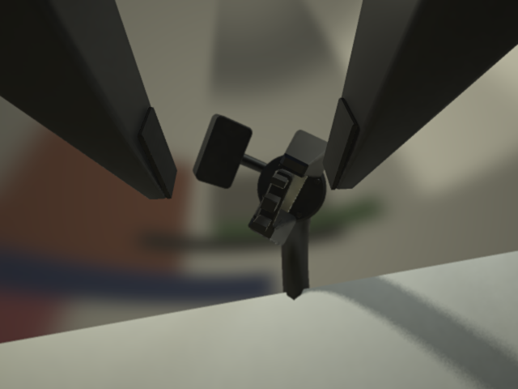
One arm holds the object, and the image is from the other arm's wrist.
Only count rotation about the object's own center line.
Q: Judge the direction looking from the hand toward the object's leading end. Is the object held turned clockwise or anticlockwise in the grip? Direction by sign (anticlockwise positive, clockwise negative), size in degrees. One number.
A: -4

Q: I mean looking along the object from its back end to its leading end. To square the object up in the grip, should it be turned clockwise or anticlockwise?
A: Anticlockwise

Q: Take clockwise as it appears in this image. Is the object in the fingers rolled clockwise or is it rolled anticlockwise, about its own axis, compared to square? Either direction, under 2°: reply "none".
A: Anticlockwise

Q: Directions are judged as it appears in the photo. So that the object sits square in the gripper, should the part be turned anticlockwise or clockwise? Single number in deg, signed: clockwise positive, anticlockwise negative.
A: +4
